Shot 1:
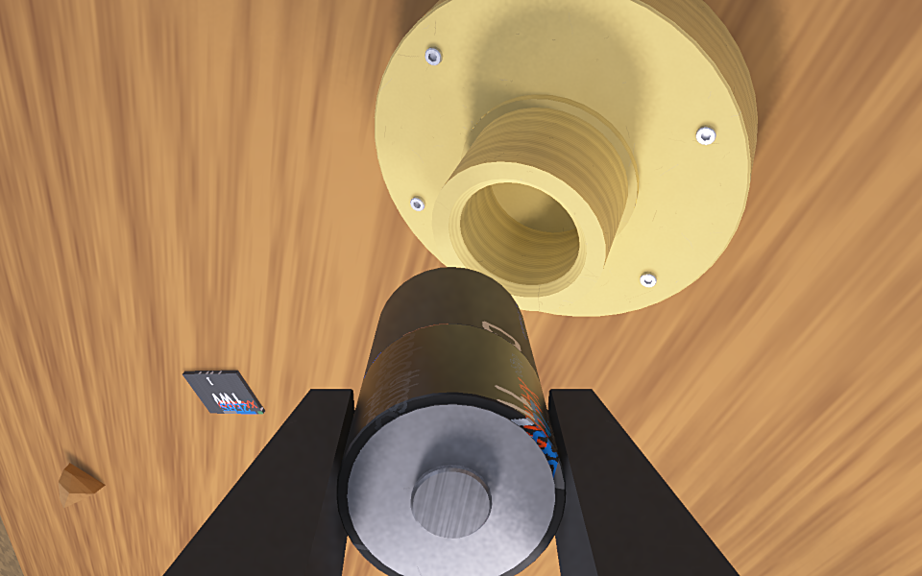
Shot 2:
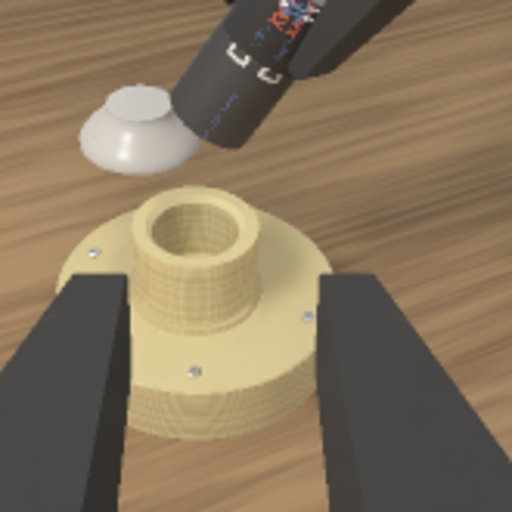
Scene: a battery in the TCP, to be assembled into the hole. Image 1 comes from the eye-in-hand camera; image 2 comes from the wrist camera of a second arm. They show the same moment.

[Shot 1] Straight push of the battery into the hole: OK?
Not yet. Tilt the battery's back end 10° left and 29° away from the camera, pivoting on its tip. Shift the battery 2 mm right and 4 mm away from the camera. Then slide it straight in.
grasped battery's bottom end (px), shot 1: (451, 337)
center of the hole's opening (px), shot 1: (515, 241)
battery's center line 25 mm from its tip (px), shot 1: (451, 401)
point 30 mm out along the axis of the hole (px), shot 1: (467, 334)
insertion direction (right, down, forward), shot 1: [0.35, -0.62, 0.70]
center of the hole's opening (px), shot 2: (195, 224)
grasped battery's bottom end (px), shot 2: (208, 118)
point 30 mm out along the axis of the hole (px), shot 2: (196, 143)
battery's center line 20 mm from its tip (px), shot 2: (246, 66)
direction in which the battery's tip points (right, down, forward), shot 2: [-0.54, 0.70, 0.47]
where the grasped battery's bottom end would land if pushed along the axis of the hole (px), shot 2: (206, 217)
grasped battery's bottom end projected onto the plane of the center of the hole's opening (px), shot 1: (513, 221)
